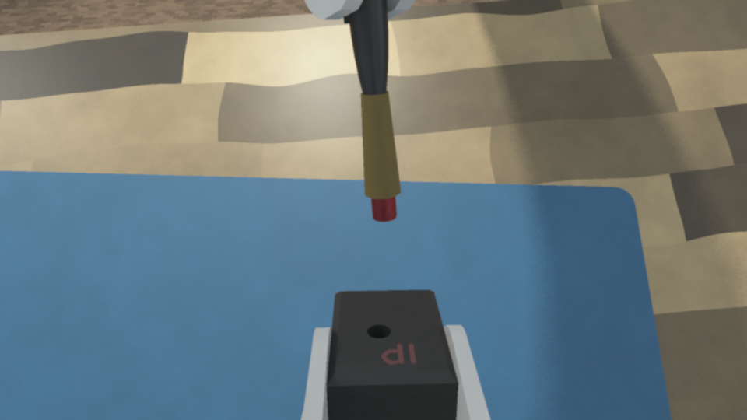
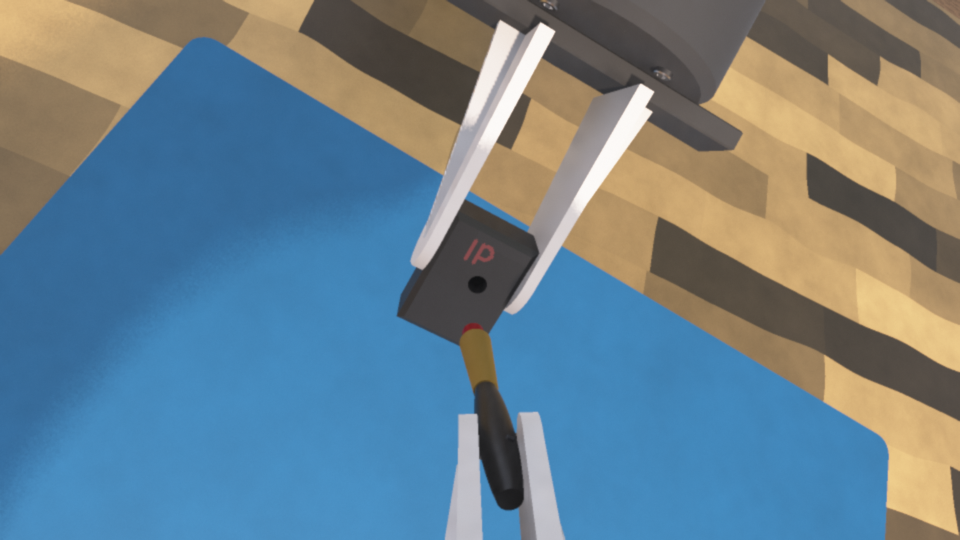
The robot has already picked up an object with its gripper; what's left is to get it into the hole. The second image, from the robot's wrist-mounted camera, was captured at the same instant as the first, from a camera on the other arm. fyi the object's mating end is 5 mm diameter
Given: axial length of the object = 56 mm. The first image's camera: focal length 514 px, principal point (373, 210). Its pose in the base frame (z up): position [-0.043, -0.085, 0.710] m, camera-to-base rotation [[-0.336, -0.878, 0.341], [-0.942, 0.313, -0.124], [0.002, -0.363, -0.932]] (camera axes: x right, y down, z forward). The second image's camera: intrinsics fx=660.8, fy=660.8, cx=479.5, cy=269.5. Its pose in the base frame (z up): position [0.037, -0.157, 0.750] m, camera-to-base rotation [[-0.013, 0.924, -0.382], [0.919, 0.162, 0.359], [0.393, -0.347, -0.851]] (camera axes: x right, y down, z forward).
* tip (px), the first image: (384, 217)
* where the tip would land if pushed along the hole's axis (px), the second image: (470, 286)
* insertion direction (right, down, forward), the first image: [0.01, 0.94, 0.35]
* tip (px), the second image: (472, 331)
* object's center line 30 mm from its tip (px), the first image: (372, 66)

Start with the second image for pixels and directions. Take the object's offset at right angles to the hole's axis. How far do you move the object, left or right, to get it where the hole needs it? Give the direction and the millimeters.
1.8 mm right

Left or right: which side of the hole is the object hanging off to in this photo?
left
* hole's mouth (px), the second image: (477, 284)
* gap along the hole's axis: 26.4 mm
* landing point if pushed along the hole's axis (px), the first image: (384, 328)

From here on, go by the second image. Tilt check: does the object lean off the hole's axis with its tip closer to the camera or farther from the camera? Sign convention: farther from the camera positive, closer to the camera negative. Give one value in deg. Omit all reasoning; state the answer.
-1

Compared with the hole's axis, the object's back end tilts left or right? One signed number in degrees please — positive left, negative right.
-5

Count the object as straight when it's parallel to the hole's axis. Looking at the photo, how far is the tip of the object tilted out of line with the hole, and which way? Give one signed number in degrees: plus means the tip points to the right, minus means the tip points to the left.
-5°
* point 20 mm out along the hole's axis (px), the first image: (378, 248)
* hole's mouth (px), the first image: (379, 331)
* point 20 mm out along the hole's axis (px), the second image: (479, 317)
